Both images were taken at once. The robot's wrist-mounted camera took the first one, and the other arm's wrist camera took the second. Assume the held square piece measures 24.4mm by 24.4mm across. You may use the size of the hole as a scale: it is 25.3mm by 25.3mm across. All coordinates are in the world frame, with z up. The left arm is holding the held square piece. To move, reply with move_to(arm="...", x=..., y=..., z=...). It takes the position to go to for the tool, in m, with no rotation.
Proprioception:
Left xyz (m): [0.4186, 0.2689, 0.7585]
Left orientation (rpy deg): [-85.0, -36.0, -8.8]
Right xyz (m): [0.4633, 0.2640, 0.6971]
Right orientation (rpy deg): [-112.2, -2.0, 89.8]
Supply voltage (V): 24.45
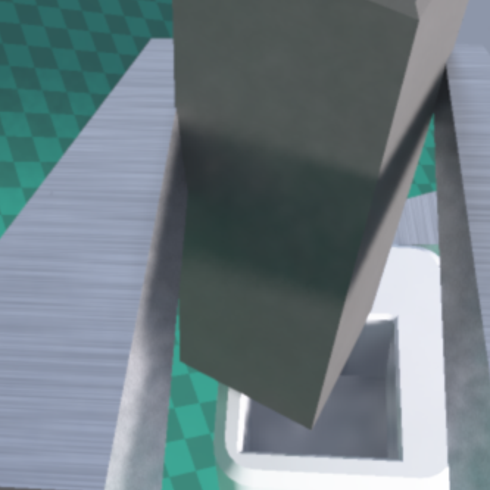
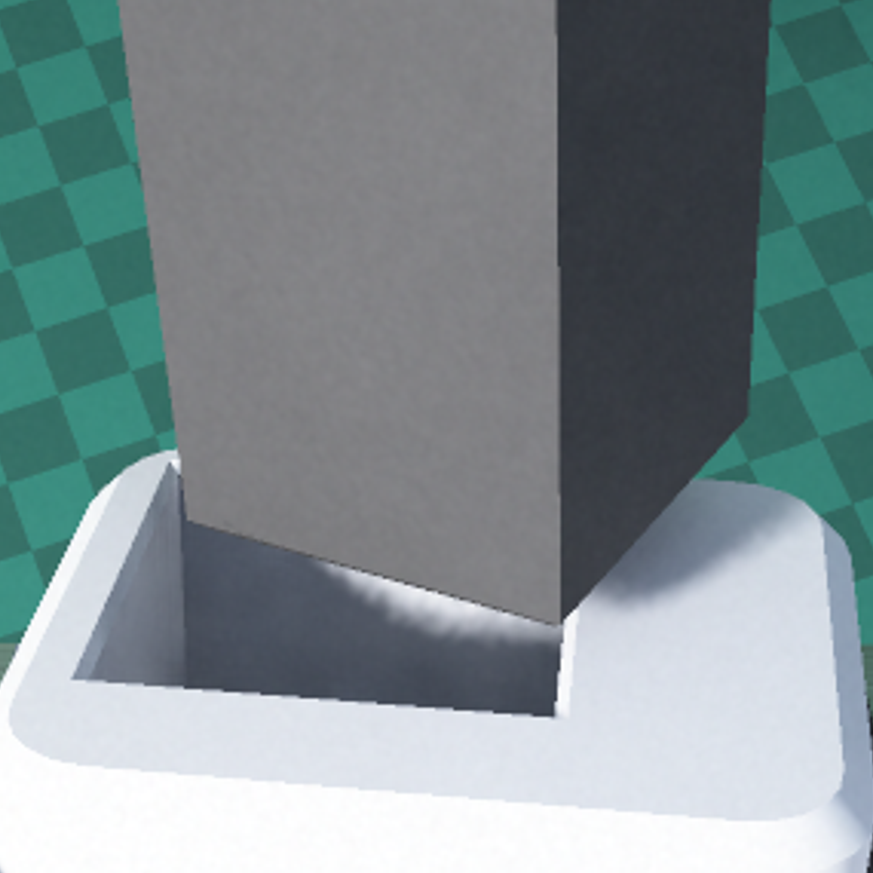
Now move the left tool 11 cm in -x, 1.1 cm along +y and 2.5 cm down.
move_to(arm="left", x=0.3086, y=0.2799, z=0.7335)
